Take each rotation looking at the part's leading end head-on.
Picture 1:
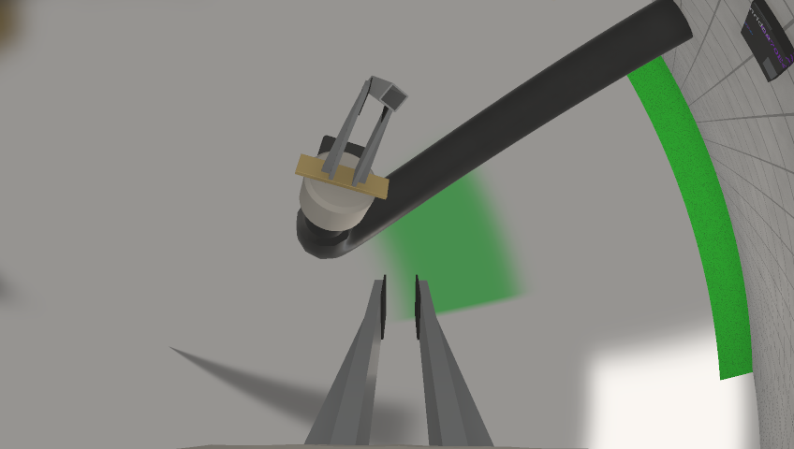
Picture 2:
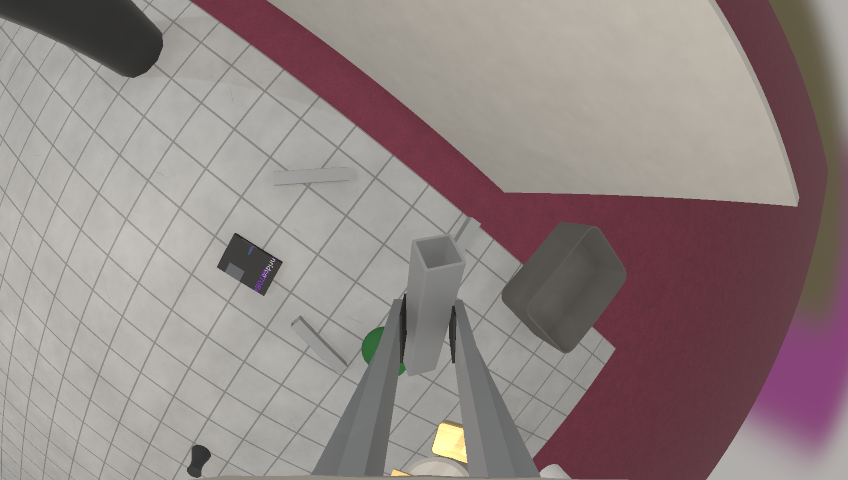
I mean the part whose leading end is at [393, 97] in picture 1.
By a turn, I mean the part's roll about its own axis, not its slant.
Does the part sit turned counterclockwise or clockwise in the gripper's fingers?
clockwise
